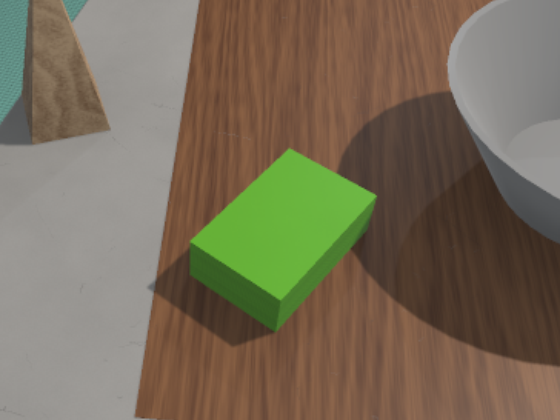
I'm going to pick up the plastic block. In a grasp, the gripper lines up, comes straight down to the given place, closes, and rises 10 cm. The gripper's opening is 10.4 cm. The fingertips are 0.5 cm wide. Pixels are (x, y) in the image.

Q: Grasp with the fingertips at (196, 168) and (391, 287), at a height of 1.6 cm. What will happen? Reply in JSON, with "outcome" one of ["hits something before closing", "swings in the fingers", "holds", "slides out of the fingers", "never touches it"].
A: {"outcome": "holds"}
